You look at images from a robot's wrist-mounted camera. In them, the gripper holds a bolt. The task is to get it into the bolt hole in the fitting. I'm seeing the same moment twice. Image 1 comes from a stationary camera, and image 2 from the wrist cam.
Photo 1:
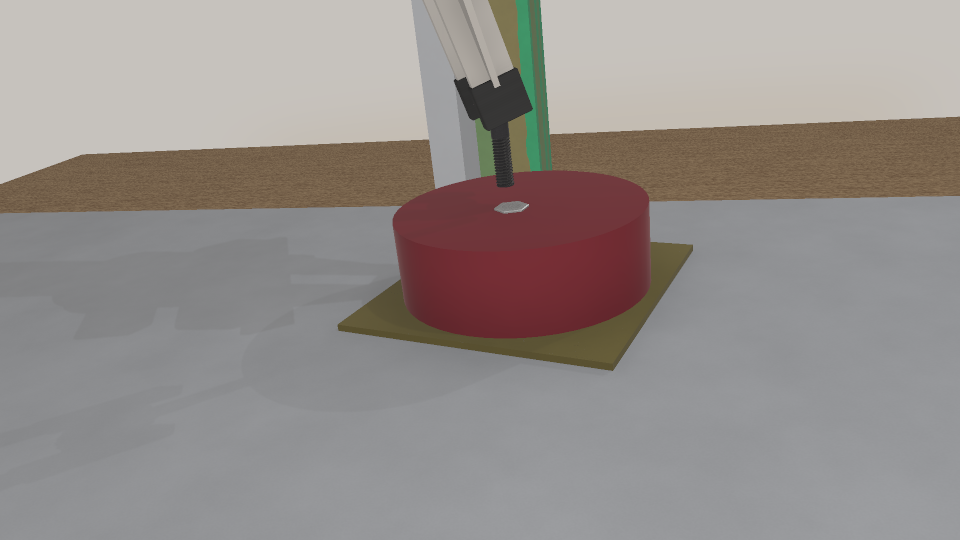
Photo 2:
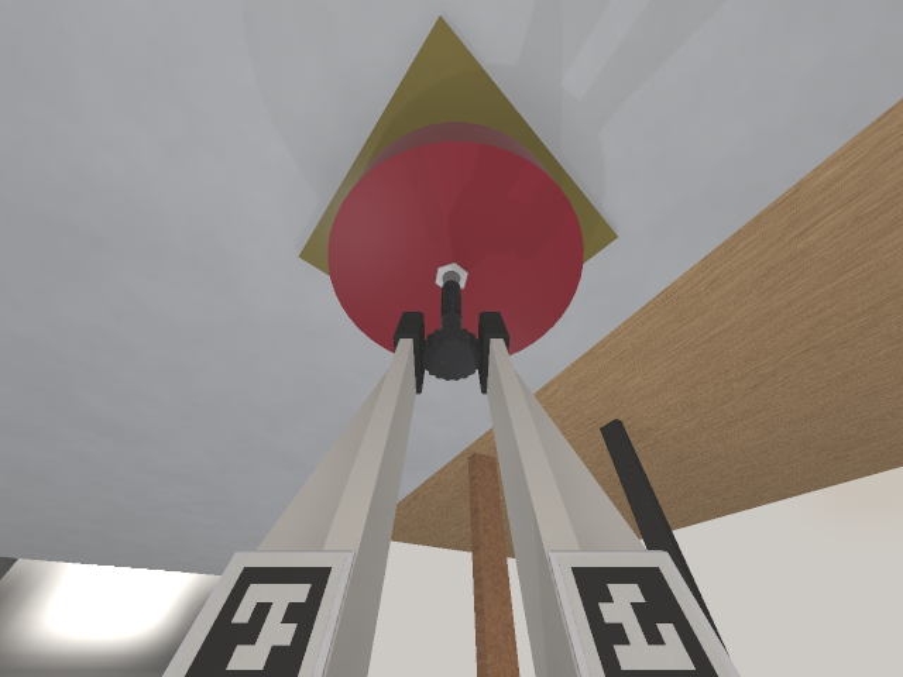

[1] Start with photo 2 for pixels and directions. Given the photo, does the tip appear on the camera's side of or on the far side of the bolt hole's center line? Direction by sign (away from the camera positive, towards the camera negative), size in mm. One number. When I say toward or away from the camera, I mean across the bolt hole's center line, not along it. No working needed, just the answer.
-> -2.2
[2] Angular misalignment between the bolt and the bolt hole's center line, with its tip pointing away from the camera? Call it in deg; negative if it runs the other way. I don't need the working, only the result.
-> 1
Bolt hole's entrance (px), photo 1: (511, 206)
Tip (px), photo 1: (505, 185)
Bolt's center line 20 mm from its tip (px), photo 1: (501, 148)
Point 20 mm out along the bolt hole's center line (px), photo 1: (508, 170)
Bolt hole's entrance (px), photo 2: (451, 278)
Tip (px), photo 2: (451, 287)
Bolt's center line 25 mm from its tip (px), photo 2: (451, 318)
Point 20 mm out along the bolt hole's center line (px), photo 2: (451, 300)
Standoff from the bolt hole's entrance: 12.2 mm
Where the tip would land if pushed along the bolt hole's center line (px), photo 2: (451, 275)
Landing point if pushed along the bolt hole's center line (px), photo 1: (507, 206)
